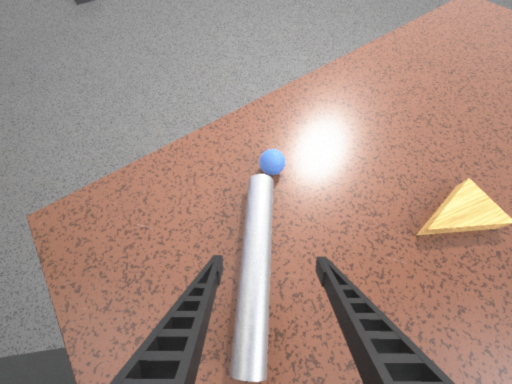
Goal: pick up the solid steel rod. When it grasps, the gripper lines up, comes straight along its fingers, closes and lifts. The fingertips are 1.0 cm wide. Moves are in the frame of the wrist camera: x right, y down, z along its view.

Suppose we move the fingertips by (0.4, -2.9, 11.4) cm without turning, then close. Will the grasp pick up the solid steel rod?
No.

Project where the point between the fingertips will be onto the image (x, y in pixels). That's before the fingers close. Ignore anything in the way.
(266, 205)

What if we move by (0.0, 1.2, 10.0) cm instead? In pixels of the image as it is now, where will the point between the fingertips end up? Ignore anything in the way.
(263, 244)

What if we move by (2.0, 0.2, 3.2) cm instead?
(292, 252)

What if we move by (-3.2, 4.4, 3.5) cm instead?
(226, 304)

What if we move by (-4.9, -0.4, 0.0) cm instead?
(192, 256)

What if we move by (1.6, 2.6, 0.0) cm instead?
(294, 303)

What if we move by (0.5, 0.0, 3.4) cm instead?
(272, 249)

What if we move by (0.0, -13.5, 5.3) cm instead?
(265, 89)

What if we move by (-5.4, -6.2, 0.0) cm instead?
(184, 165)
